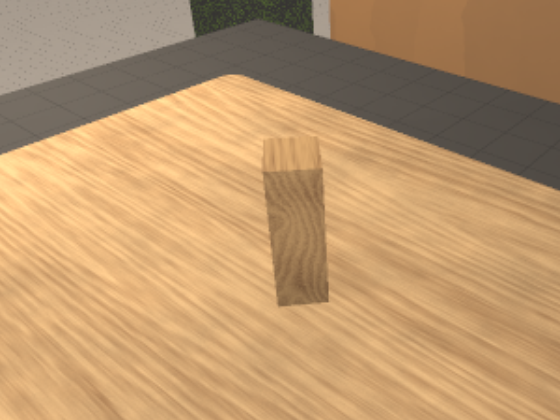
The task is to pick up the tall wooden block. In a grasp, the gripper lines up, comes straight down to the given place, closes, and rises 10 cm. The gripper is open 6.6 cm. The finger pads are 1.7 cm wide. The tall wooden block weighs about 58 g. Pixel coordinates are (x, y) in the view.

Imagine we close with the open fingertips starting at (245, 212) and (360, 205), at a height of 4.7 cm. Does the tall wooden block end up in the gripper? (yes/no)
yes
